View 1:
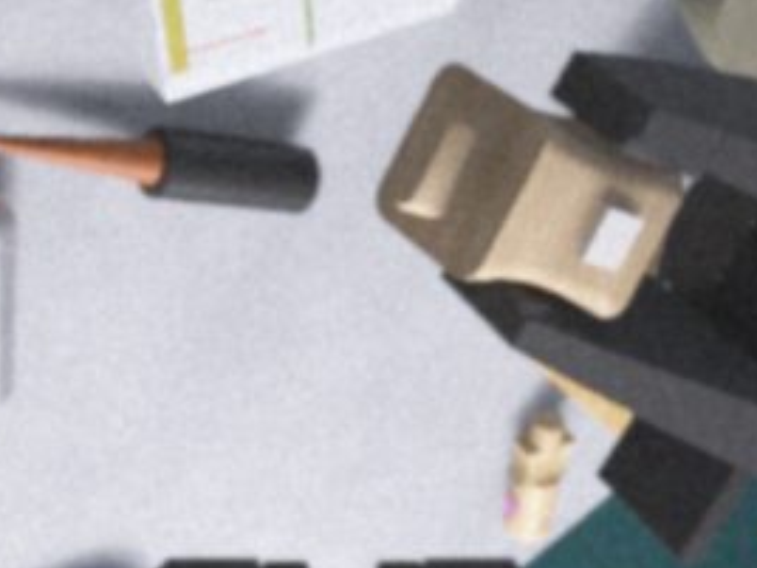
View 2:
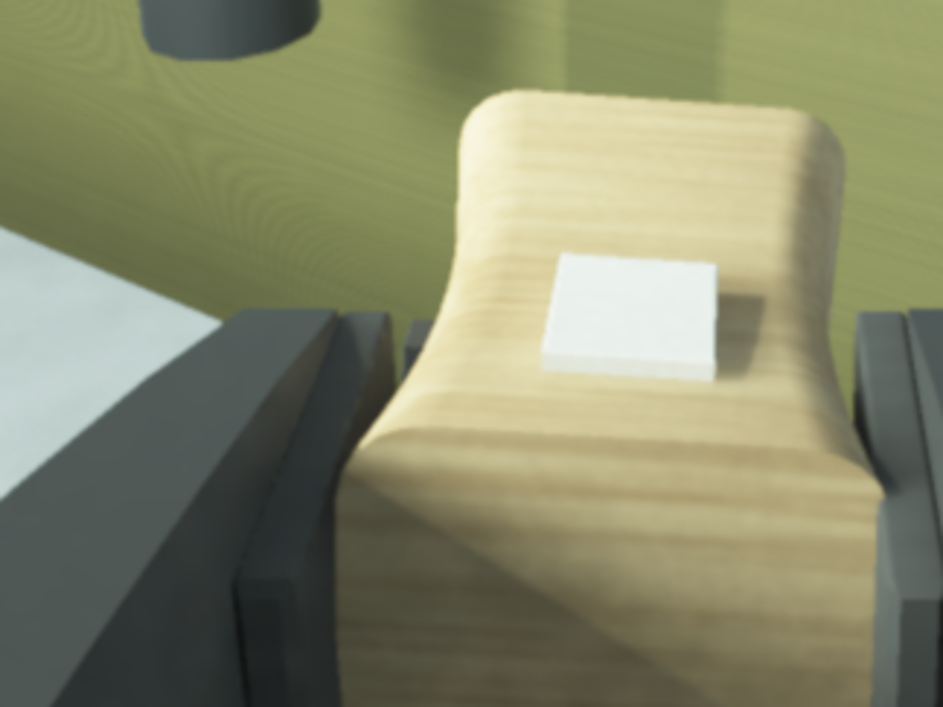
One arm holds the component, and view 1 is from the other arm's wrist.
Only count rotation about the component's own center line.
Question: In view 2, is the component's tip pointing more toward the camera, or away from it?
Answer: Away

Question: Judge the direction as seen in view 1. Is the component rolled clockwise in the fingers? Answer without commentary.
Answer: No

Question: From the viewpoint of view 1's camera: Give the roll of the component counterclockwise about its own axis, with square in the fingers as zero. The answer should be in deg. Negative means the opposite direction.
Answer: +4

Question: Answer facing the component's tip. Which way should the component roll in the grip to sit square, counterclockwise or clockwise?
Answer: Clockwise

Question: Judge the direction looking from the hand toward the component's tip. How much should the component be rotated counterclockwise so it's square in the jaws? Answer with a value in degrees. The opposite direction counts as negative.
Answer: +4
